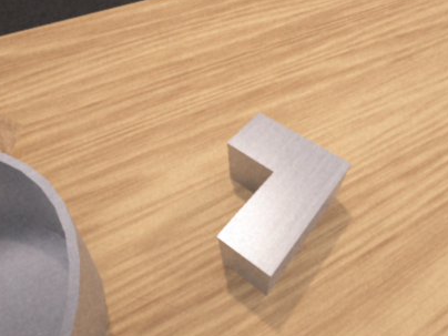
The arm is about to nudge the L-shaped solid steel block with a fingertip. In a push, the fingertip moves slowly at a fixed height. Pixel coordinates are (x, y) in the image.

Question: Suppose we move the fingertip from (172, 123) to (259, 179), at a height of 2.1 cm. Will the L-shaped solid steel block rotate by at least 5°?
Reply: No
